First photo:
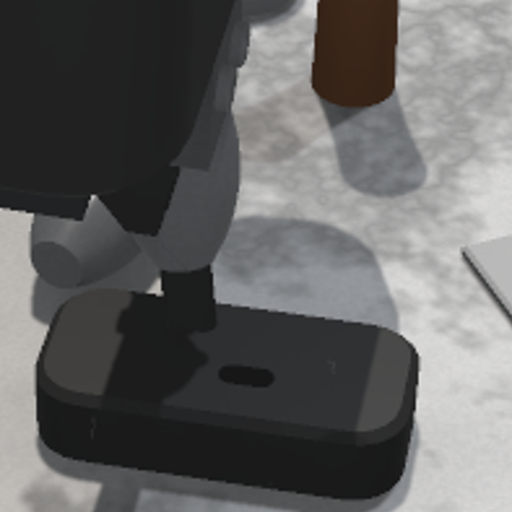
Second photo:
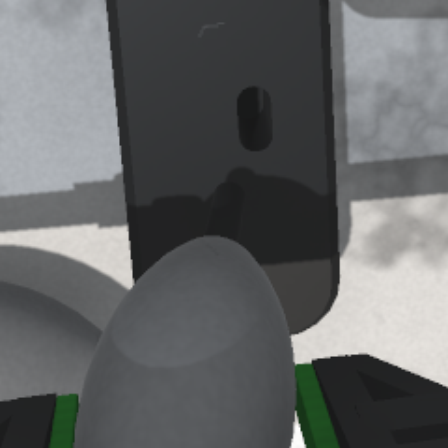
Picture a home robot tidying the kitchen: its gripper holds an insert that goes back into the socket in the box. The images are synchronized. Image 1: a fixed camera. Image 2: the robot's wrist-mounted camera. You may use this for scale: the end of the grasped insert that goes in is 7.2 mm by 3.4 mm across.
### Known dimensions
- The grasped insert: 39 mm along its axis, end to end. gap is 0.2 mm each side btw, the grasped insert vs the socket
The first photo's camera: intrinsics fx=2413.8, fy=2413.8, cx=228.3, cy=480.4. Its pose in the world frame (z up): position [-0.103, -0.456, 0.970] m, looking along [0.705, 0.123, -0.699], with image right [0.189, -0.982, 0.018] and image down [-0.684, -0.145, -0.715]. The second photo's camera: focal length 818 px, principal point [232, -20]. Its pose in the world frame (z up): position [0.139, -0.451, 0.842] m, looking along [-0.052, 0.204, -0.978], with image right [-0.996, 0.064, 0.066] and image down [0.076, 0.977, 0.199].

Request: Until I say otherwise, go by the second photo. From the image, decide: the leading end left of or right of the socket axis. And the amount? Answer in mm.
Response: 4.6 mm left

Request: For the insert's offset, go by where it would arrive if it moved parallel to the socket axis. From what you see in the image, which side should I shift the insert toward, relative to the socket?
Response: The right

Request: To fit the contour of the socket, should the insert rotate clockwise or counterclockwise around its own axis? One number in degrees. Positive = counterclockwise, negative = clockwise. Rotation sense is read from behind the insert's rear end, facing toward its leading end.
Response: 10

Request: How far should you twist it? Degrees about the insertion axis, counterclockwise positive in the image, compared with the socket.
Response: +10

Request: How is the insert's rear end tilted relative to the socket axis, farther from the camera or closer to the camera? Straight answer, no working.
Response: Farther

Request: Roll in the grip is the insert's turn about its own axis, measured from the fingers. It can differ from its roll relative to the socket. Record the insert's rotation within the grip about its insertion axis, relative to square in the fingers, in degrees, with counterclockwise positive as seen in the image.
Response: -9°

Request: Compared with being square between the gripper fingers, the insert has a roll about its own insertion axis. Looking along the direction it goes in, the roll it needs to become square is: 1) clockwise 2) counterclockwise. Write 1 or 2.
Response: 2

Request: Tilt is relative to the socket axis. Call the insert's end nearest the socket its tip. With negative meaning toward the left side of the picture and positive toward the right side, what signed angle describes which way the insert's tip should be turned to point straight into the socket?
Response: -12°

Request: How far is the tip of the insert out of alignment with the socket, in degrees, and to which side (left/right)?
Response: 12 degrees, right

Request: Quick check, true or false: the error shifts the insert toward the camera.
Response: False

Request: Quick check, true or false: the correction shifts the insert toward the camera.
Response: True

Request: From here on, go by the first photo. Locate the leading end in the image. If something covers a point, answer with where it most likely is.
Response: [191, 325]

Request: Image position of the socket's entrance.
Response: [246, 376]

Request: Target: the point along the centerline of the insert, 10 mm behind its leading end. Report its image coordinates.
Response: [184, 257]

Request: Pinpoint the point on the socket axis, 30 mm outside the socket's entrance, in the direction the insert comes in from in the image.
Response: [251, 195]

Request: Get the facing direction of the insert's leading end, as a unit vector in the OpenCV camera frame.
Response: [0.09, 0.85, 0.52]

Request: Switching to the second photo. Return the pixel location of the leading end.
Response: [228, 208]

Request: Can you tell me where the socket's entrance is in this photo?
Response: [254, 119]

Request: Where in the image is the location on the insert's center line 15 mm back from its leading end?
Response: [207, 309]

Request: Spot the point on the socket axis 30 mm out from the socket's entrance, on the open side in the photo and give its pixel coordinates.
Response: [292, 266]

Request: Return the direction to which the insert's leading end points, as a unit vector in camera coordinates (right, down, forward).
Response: [0.12, -0.35, 0.93]

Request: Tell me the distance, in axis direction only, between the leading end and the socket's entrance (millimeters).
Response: 4.2

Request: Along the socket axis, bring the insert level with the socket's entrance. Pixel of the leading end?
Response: [225, 190]

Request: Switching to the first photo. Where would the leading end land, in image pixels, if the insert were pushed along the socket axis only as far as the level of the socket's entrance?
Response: [191, 349]

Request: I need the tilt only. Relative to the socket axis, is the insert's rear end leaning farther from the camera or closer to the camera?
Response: Farther

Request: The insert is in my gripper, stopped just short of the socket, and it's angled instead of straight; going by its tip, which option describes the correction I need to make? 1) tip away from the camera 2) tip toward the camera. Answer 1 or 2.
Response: 1
